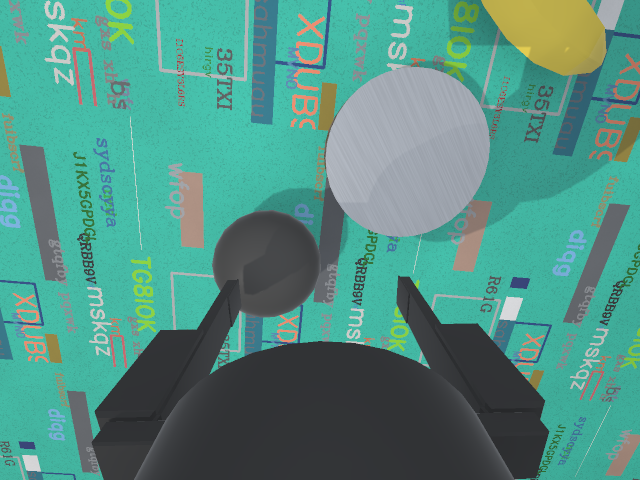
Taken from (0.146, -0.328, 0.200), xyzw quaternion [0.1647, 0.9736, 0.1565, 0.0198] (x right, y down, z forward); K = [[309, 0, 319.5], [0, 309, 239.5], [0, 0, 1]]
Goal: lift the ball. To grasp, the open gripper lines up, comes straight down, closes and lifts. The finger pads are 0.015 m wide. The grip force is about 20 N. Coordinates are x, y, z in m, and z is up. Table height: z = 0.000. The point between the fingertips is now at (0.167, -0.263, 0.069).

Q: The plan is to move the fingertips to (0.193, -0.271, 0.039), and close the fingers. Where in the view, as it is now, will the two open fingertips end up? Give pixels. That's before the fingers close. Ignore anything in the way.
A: (204, 269) and (335, 266)

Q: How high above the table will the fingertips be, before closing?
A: 0.039 m

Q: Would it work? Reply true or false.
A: true
